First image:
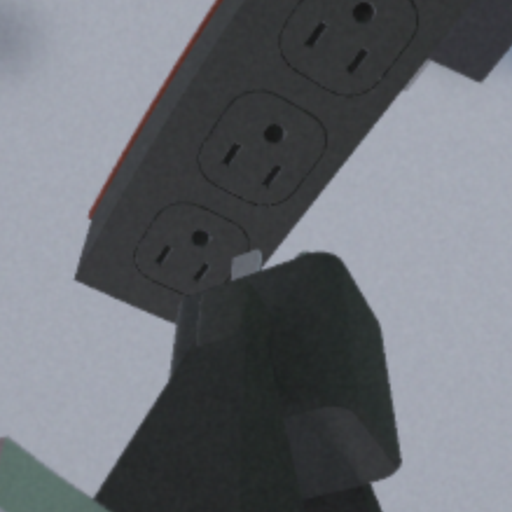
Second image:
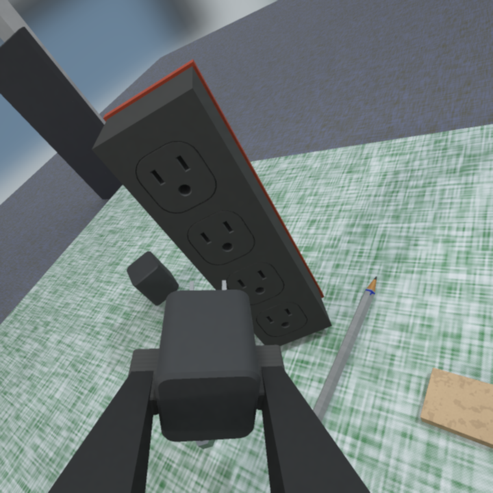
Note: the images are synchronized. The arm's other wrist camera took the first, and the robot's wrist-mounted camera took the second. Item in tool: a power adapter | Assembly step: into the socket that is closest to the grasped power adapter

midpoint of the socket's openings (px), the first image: (262,150)
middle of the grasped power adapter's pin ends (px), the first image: (281,266)
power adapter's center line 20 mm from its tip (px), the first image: (281,335)
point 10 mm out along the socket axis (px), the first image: (263,170)
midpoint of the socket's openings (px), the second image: (221,239)
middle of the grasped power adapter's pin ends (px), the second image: (208,295)
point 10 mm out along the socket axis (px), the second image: (223,252)
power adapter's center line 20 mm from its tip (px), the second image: (208,333)
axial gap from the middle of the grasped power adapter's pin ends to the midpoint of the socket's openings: 38.0 mm
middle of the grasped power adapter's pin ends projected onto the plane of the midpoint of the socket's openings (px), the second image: (205,238)
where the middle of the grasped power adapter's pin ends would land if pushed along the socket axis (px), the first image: (272,176)
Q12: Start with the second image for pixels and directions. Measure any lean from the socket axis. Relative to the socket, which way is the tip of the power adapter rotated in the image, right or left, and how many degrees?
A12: Right, 2 degrees
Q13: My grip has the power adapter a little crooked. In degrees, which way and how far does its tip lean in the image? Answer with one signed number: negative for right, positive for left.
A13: -2°
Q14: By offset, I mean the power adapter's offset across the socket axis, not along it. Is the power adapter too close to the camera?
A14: Yes.
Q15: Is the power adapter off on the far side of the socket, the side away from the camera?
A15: No
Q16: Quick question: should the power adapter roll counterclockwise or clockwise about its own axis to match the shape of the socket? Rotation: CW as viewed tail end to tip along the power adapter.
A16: counterclockwise
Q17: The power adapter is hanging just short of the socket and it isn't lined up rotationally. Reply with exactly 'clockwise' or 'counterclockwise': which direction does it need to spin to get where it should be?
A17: counterclockwise
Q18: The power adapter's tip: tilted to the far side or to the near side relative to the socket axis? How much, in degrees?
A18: 5° to the far side
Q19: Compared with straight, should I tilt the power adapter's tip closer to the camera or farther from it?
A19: Closer to the camera.
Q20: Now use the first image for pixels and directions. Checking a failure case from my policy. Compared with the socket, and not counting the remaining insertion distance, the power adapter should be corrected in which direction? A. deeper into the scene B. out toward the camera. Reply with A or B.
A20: B
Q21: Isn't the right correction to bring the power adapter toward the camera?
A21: Yes
